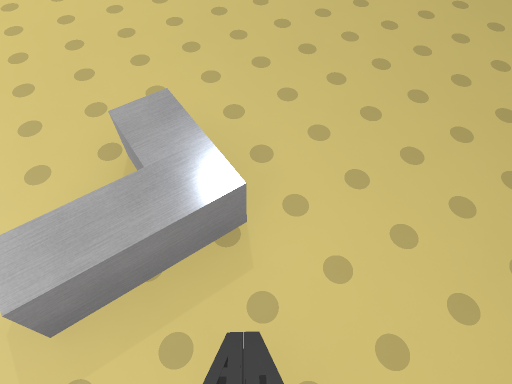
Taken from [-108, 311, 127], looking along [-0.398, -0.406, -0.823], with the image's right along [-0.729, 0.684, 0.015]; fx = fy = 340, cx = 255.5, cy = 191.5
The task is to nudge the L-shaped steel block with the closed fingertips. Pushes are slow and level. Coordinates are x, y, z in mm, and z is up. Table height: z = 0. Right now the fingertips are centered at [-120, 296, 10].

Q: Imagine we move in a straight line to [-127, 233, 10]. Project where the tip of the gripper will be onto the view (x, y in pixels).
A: [151, 213]

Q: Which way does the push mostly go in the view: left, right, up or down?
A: up

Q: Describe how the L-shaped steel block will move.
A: It slides along with almost no turn.
